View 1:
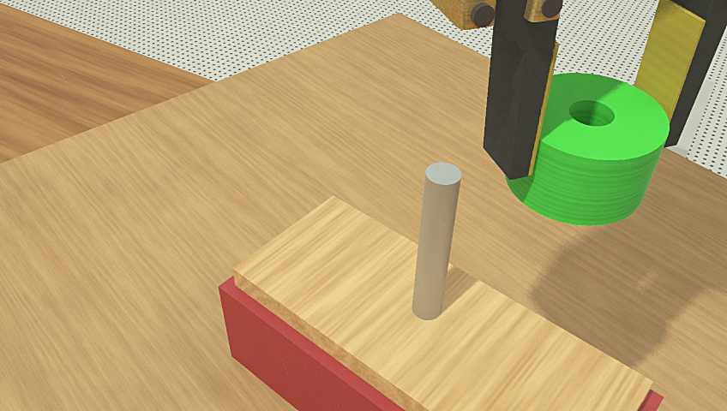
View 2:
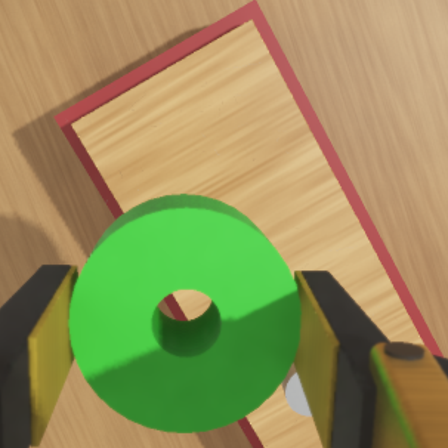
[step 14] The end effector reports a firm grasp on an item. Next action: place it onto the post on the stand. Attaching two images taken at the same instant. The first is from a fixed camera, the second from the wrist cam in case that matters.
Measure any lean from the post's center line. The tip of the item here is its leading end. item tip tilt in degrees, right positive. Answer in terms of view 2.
-2
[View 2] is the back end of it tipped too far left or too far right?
right
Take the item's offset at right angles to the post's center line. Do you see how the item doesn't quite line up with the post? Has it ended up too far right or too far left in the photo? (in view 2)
It's ended up too far left.
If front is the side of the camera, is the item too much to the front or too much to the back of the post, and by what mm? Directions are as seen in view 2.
Too much to the front, 30.1 mm.
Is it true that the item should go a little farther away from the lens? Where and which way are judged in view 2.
Yes
